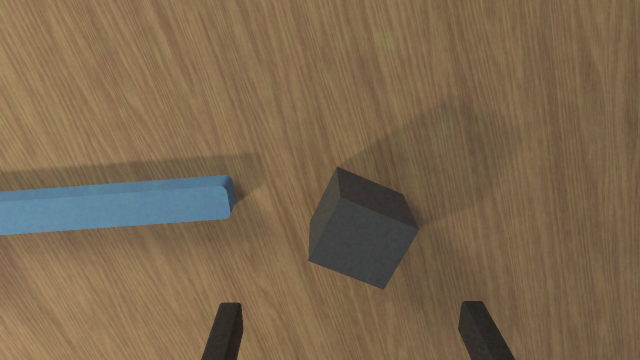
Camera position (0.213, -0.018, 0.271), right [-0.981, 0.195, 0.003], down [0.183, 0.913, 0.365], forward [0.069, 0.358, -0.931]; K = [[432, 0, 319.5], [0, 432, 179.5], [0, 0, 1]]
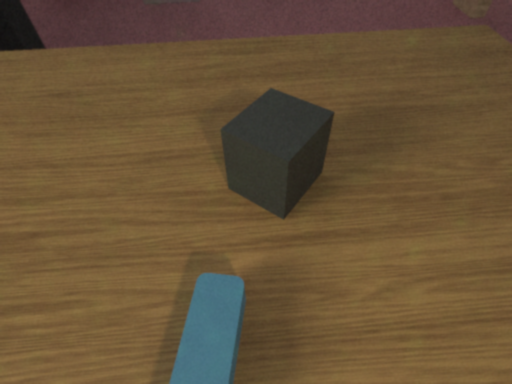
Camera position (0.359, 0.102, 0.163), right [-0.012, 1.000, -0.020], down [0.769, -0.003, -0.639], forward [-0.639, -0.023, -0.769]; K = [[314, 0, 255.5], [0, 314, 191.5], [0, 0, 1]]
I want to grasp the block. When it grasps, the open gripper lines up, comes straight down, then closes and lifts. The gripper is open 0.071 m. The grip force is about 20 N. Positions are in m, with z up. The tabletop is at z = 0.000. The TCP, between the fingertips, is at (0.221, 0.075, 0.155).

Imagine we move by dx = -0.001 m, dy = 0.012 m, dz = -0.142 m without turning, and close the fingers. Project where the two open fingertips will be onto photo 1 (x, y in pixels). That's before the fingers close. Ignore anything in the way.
(284, 185) and (394, 185)

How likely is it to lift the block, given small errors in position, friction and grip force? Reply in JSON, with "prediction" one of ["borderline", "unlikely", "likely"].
{"prediction": "unlikely"}

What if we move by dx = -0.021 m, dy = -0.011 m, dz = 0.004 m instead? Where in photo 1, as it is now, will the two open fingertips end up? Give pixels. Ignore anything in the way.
(298, 286) and (529, 284)

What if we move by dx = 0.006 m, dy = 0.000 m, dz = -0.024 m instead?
(237, 277) and (423, 276)

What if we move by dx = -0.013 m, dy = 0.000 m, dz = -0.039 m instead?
(289, 248) and (462, 247)

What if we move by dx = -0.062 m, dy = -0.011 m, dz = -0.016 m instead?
(418, 232) and (625, 231)

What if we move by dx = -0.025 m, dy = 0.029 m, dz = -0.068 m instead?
(328, 265) and (472, 264)

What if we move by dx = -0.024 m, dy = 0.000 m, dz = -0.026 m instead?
(316, 262) and (503, 260)

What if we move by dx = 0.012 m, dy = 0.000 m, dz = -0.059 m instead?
(238, 235) and (393, 234)

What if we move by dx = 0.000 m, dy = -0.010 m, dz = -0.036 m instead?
(251, 237) and (429, 236)
